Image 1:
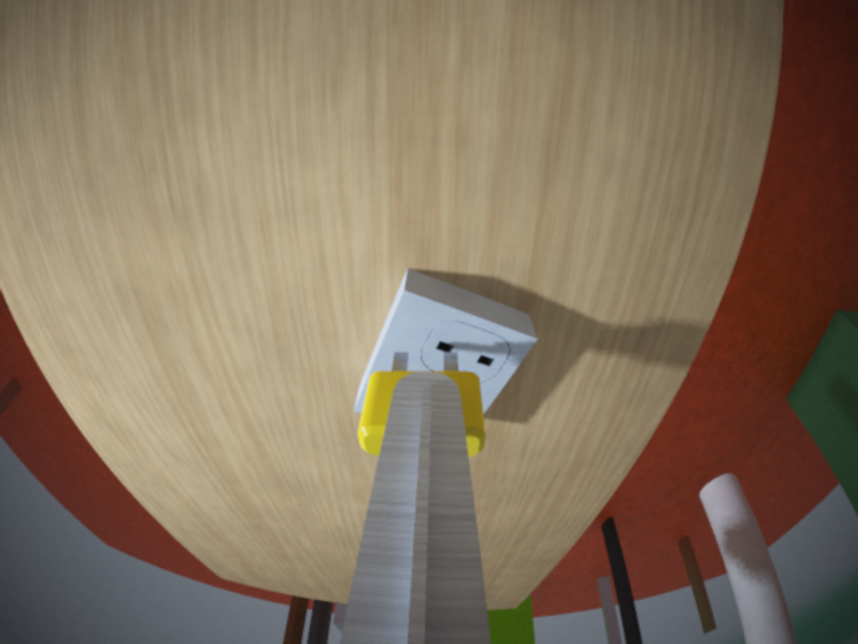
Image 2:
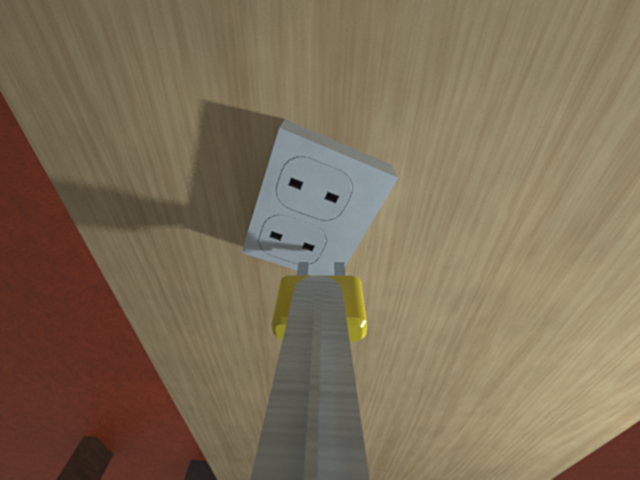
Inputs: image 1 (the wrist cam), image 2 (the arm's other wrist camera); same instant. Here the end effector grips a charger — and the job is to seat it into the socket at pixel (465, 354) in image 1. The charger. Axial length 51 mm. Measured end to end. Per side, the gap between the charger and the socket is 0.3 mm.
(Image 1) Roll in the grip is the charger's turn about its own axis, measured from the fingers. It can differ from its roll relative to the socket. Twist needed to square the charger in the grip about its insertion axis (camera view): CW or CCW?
CW
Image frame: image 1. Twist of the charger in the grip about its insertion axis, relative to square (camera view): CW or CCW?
CCW
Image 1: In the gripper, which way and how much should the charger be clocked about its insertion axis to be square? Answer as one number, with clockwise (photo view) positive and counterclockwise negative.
3°
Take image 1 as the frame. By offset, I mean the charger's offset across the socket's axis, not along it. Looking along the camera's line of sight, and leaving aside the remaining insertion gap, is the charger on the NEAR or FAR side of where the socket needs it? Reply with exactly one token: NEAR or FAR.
NEAR
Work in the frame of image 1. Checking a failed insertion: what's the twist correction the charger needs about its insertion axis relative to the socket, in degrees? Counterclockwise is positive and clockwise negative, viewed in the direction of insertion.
-23°
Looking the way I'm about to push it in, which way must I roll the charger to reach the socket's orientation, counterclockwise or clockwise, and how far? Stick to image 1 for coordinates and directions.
Clockwise, 23°.
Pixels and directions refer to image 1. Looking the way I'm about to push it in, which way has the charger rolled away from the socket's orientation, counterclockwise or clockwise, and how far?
Counterclockwise, 23°.
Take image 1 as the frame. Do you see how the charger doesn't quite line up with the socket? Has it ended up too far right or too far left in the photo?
It's ended up too far left.
